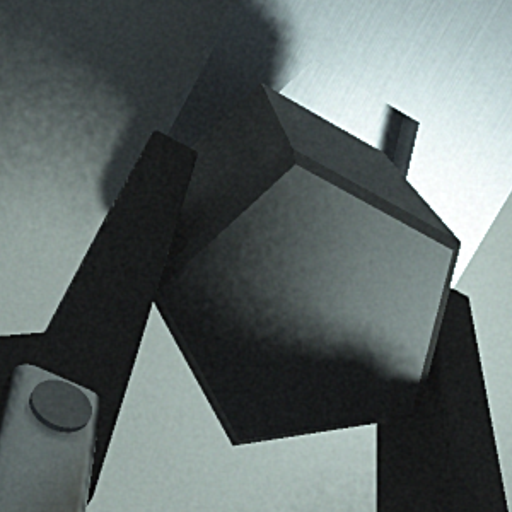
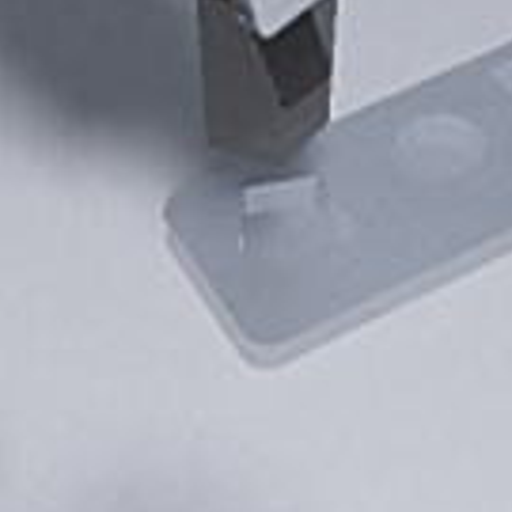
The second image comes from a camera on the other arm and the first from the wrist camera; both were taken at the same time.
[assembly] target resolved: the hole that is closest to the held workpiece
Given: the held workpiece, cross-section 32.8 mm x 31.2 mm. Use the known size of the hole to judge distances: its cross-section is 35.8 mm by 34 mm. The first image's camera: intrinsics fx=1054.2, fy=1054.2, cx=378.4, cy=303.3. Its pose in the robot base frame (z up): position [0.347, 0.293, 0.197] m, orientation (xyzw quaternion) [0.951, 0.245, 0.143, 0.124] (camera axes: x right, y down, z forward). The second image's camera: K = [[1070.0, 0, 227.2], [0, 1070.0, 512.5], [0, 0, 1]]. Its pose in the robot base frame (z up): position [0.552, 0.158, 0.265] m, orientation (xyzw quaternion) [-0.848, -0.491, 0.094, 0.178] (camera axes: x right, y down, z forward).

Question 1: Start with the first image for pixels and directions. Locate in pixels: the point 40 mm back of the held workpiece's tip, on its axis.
(303, 285)

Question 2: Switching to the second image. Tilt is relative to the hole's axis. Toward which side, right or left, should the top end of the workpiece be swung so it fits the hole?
right

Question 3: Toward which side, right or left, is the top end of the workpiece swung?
left

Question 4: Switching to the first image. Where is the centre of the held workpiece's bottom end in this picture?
(275, 199)

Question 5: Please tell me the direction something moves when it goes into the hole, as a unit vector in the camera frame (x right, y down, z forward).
[-0.21, -0.31, 0.93]

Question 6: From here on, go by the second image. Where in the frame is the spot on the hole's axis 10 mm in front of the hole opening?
(296, 200)

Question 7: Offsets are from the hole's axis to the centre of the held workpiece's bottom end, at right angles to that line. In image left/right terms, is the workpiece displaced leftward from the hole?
Yes

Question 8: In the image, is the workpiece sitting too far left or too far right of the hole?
Left

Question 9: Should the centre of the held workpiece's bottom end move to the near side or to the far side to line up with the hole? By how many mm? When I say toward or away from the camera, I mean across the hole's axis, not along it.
near side, 7 mm

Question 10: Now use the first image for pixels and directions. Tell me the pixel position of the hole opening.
(324, 167)

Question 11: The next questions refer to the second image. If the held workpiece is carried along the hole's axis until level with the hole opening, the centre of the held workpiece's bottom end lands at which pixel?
(258, 201)

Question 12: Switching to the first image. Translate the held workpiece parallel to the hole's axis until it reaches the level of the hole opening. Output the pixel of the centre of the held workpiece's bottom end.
(253, 160)

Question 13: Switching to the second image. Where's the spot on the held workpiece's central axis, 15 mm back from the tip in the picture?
(263, 78)

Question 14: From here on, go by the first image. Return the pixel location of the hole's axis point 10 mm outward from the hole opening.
(334, 178)

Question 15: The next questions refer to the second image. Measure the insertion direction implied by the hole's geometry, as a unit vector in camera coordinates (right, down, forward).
[-0.01, 0.39, 0.92]

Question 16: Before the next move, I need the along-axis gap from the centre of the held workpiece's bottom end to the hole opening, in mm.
32 mm

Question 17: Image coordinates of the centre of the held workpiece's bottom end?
(263, 122)

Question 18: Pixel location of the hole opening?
(294, 222)
